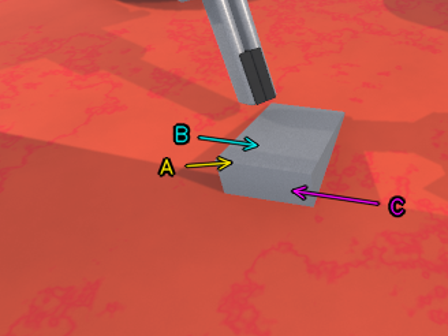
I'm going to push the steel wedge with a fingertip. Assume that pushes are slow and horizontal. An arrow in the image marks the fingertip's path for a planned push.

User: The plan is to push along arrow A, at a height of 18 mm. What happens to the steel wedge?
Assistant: It slides, and turns counterclockwise by about 15° (seen from above).

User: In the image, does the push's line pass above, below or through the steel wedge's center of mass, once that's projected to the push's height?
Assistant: Below it

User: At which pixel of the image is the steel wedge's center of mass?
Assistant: (283, 151)

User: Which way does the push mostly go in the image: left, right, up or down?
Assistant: right

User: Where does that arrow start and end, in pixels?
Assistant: From (186, 166) to (229, 162)
